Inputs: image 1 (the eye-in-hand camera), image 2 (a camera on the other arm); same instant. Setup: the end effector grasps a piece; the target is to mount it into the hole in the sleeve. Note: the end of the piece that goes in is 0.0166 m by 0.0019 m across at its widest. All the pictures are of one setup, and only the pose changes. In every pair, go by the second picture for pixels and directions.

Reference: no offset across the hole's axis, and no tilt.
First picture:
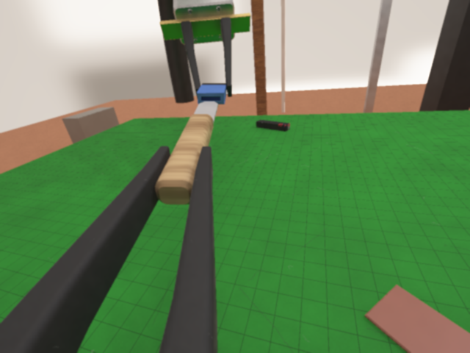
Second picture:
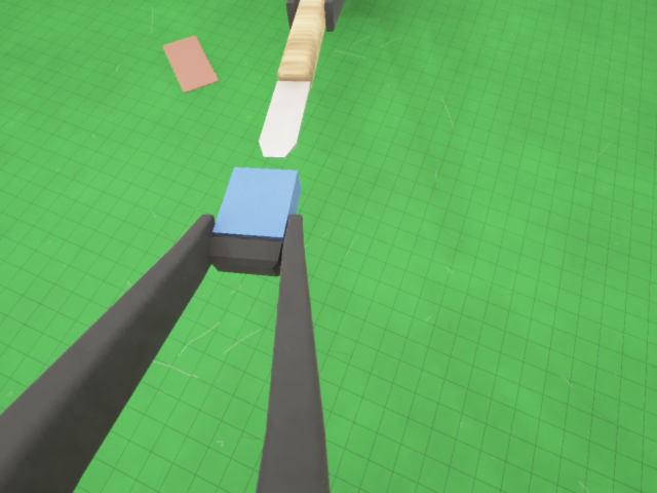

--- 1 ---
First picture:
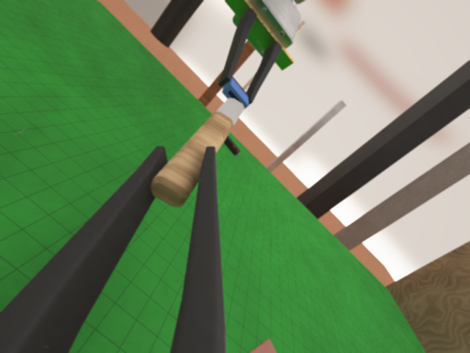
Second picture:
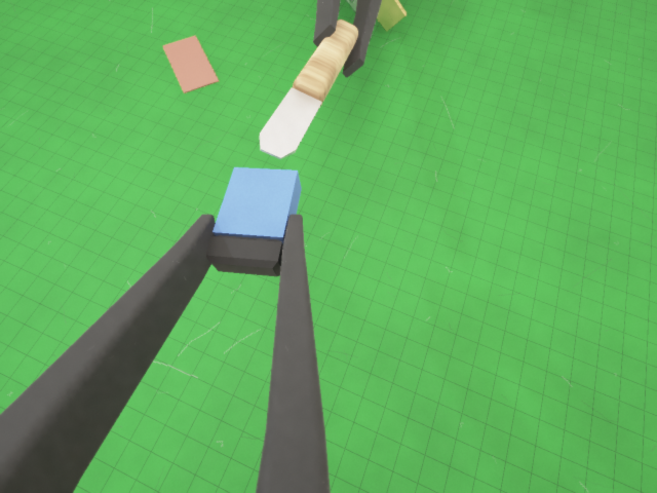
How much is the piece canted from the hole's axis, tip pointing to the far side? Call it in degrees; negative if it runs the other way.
-6.3
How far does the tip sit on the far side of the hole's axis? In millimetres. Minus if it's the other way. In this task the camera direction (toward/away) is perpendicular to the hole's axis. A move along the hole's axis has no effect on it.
-1.9
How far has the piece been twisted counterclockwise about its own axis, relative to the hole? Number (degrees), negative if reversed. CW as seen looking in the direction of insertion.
20.2
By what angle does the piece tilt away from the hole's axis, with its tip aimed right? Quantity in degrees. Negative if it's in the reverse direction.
-11.0
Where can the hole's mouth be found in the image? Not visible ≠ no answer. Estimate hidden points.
[268, 177]
